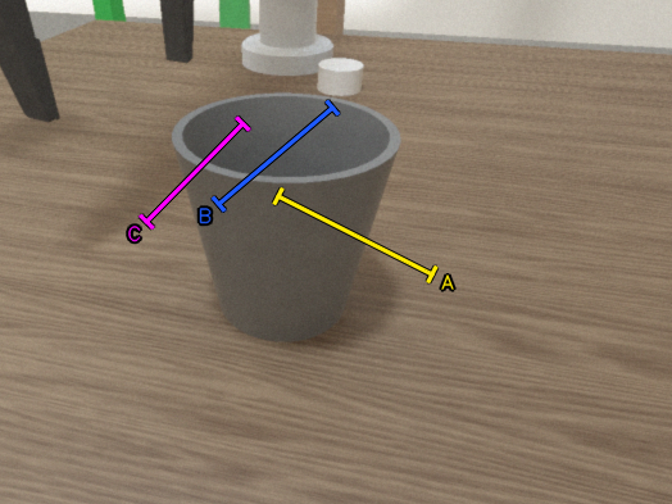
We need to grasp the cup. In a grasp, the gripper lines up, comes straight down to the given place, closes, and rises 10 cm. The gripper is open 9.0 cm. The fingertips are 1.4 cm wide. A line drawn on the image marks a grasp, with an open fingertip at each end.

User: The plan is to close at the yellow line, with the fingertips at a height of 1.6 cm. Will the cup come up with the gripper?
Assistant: No
